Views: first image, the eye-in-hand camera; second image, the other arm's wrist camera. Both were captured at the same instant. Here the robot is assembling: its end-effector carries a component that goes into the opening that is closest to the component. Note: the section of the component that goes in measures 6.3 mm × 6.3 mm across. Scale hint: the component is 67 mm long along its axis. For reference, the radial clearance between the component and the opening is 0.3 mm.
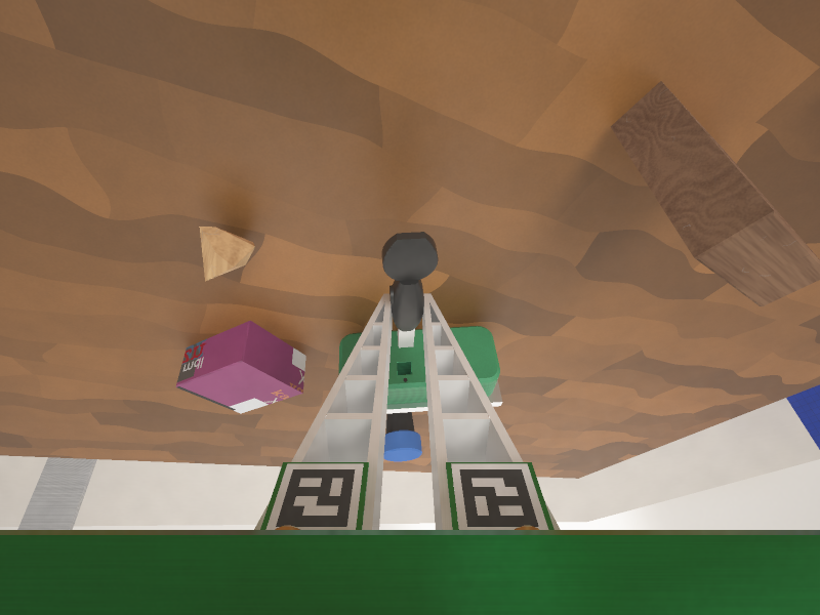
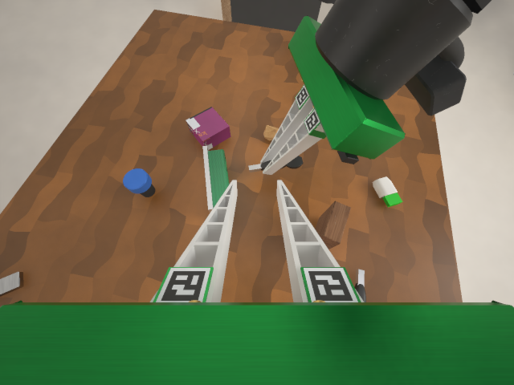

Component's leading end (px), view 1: [405, 341]
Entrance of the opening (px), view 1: [404, 368]
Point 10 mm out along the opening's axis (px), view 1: [404, 357]
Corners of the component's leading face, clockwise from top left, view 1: [397, 335], [411, 334], [413, 347], [398, 348]
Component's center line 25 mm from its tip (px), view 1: [406, 310]
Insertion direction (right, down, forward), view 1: [0.00, 0.58, 0.82]
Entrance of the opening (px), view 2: [227, 172]
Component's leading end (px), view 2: [249, 169]
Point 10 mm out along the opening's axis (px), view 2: [235, 171]
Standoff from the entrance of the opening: 27 mm
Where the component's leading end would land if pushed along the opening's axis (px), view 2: [227, 172]
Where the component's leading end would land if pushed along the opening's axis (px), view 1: [405, 371]
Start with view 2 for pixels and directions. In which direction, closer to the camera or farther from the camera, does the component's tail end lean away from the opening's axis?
Closer
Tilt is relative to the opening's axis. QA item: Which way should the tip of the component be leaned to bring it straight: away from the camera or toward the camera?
The tip should be leaned 5° toward the camera.
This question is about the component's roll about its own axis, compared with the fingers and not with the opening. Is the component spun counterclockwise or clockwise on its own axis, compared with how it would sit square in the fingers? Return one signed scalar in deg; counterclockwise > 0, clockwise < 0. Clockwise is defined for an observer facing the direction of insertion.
+5
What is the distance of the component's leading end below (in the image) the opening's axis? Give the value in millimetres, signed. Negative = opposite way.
0
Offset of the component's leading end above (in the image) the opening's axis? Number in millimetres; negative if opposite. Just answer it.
0
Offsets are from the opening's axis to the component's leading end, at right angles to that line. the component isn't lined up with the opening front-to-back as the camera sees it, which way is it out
forward, toward the camera
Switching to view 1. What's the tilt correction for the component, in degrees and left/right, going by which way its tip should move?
2° right
